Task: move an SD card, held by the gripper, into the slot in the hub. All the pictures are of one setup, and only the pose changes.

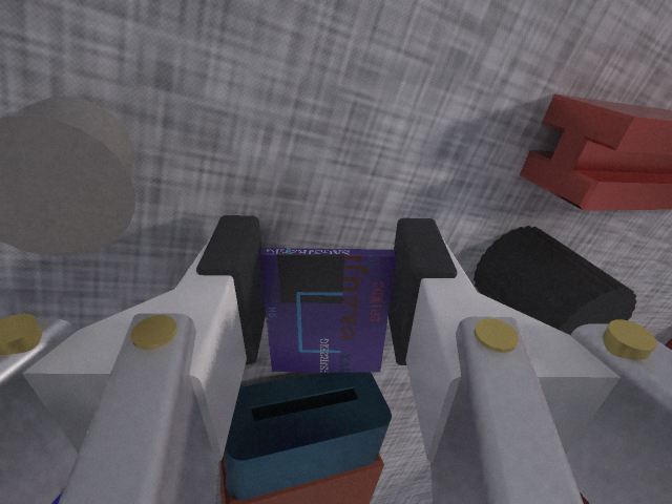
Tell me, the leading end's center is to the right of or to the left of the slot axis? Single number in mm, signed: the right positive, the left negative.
3
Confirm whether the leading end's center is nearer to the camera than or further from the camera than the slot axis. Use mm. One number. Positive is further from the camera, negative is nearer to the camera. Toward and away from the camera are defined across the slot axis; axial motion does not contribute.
2
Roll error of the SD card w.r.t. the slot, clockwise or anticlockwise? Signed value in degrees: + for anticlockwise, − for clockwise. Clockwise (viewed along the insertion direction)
-18.3
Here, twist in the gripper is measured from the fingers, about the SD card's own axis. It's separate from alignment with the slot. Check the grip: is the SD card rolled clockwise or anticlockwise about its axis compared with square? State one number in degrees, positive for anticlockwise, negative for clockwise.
0.0
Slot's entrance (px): (306, 402)
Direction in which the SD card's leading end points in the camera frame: [-0.02, 0.82, 0.57]

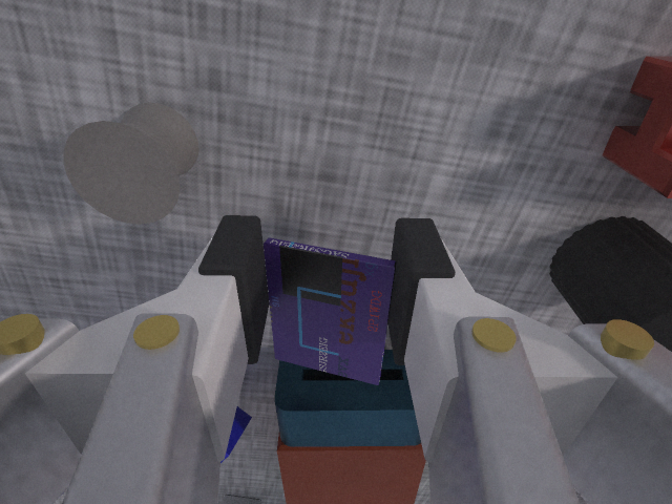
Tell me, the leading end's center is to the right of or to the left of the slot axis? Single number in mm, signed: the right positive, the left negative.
-6
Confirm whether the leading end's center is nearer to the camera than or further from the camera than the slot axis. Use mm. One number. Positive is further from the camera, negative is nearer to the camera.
-6
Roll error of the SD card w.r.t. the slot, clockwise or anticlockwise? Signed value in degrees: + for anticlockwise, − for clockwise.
-16.8
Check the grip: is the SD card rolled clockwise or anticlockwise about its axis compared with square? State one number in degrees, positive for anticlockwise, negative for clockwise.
-16.8
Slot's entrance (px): (352, 374)
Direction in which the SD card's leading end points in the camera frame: [-0.02, 0.82, 0.57]

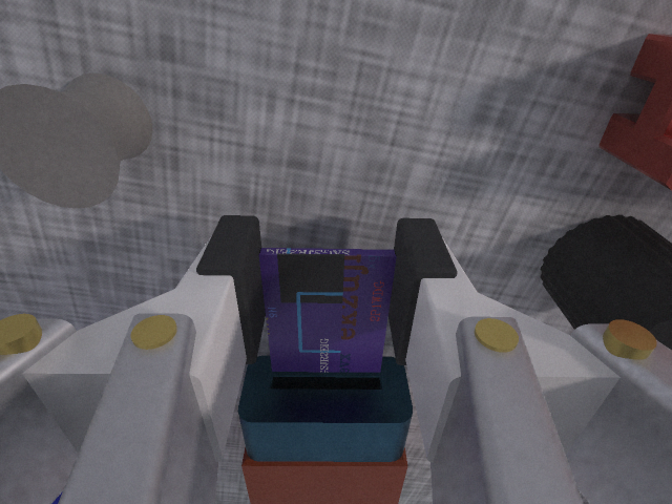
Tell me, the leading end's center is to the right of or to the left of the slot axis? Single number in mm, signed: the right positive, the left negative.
0
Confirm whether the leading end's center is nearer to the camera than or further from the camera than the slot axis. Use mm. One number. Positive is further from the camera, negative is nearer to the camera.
0
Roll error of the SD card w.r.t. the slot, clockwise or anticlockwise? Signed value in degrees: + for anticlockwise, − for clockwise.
0.0
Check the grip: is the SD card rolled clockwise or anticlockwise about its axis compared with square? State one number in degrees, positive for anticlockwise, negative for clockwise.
0.0
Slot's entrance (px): (326, 382)
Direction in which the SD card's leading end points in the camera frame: [-0.02, 0.82, 0.57]

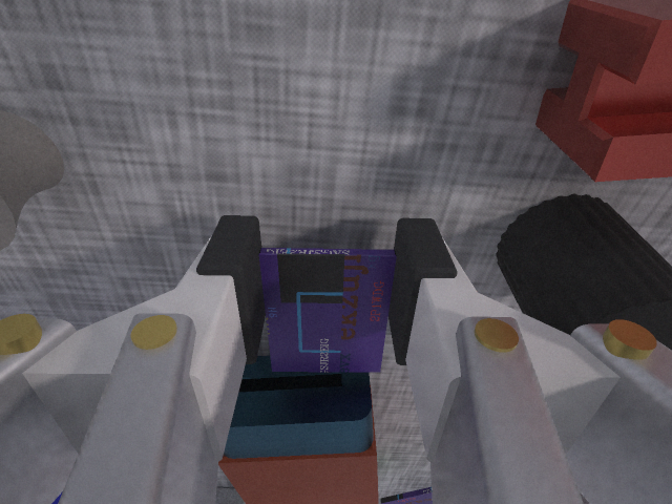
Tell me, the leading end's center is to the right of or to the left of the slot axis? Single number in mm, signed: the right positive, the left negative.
9
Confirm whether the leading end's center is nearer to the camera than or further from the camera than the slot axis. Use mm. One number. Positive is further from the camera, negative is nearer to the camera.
-3
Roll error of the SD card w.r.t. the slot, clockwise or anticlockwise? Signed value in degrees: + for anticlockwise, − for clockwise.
0.0
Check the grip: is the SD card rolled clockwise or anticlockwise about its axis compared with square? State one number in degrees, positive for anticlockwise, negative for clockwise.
0.0
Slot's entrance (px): (288, 382)
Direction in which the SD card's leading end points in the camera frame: [-0.02, 0.82, 0.57]

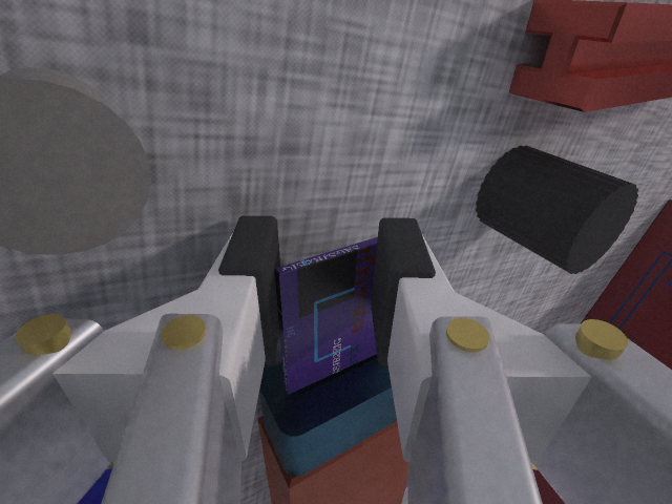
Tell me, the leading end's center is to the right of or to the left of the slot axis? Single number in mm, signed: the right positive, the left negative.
-2
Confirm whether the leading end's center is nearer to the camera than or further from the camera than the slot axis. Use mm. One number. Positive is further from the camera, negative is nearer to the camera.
-2
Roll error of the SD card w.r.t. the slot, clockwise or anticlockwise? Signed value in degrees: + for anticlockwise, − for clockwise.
-0.5
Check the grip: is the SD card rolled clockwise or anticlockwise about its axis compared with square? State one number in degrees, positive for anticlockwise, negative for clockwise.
29.3
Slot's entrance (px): (344, 365)
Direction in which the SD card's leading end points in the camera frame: [-0.02, 0.82, 0.57]

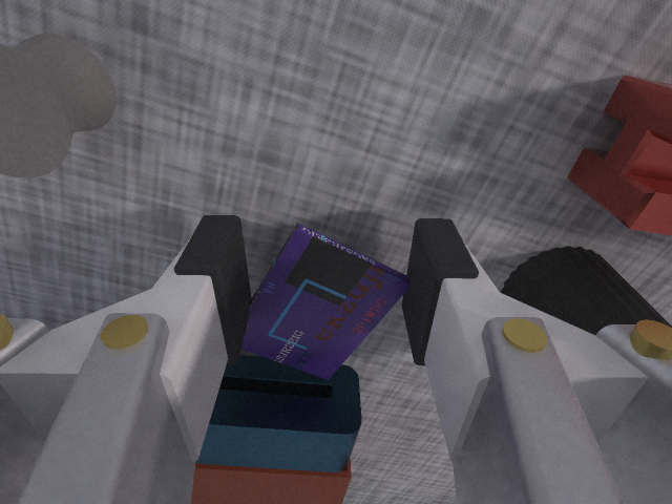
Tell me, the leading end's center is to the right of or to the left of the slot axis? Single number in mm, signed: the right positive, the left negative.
0
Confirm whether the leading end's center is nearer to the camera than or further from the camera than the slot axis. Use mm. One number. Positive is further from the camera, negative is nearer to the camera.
2
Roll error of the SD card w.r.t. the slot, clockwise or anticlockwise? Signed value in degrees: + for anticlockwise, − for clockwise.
0.0
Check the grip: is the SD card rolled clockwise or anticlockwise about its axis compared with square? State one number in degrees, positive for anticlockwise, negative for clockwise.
0.2
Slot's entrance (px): (276, 386)
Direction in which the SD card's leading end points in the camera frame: [-0.50, 0.72, 0.48]

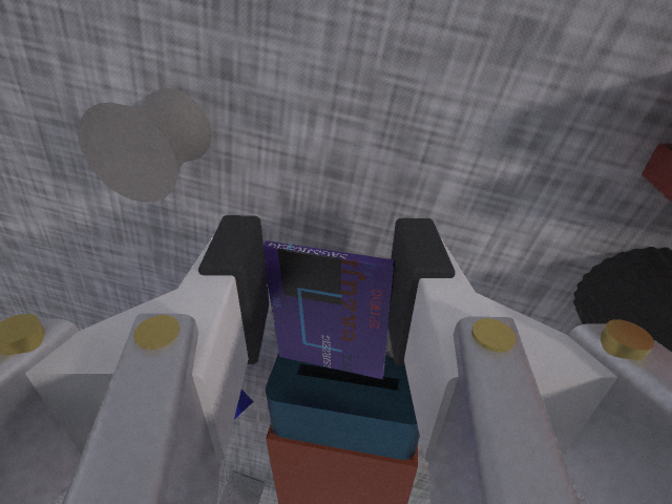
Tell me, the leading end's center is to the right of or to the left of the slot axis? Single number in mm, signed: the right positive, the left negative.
-4
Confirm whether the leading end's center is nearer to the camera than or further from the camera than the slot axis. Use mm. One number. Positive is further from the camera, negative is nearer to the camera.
-4
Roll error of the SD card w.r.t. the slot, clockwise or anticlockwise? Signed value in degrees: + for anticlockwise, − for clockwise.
-4.7
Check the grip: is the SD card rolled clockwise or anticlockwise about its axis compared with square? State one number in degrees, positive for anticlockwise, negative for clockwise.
-15.5
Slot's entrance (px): (347, 375)
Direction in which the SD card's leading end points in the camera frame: [0.02, 0.79, 0.61]
